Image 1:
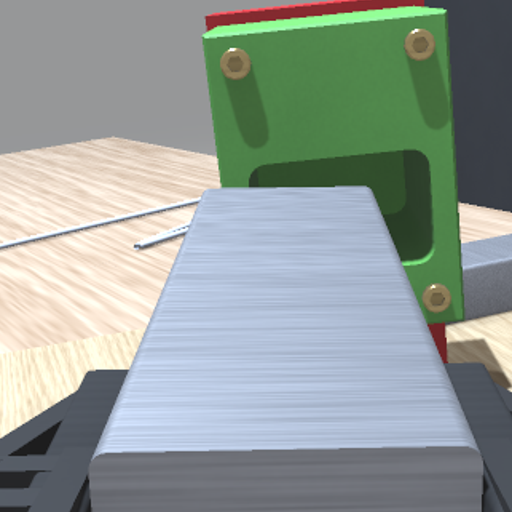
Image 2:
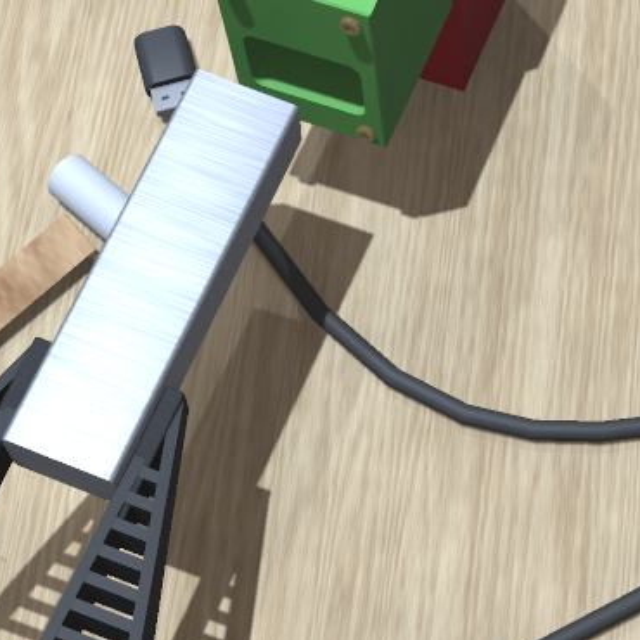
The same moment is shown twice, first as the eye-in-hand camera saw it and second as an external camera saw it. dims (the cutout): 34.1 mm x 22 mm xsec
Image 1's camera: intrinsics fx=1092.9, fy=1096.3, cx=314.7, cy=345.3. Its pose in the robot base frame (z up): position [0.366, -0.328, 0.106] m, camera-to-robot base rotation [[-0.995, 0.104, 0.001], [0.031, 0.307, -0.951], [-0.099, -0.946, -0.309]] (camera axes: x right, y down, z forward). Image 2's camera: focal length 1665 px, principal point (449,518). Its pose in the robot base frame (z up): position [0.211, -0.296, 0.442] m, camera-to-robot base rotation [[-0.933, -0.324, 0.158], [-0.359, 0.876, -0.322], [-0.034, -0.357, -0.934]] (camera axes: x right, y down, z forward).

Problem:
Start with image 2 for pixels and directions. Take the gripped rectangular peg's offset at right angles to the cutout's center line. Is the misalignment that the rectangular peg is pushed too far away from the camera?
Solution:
Yes

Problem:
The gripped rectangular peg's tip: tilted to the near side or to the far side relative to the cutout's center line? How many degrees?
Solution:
0°

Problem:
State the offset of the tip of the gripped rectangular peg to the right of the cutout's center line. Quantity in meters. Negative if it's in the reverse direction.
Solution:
-0.0097

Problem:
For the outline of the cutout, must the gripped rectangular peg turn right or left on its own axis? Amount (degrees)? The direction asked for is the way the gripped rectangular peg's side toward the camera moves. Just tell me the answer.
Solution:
left, 5°

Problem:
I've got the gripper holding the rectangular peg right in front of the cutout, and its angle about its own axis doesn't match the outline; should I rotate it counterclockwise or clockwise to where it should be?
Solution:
Rotate it 5° counterclockwise.
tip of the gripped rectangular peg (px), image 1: (288,238)
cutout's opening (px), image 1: (342,215)
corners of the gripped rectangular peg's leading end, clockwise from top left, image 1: (201,188), (373,186), (372,285), (205,288)
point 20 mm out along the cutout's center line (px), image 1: (349,237)
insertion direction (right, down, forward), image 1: [-0.03, -0.31, 0.95]
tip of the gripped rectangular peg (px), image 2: (249,106)
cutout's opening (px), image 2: (304,76)
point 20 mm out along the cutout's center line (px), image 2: (275,135)
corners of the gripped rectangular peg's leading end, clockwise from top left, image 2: (194,67), (299,106), (301,143), (201,105)
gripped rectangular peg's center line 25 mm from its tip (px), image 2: (210,181)
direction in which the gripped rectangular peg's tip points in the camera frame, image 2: [0.37, -0.87, 0.32]
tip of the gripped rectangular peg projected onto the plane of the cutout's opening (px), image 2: (269,66)
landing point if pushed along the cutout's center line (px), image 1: (287,222)

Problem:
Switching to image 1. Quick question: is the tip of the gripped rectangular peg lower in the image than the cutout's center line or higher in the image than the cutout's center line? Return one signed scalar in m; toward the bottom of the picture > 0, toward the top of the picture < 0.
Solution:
0.0013

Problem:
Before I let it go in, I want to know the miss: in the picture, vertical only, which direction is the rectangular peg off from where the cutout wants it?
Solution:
Down

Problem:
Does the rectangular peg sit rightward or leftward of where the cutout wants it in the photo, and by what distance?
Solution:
Leftward, 10.5 mm

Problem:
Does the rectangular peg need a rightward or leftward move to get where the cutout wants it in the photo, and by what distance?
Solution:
Rightward, 10.5 mm
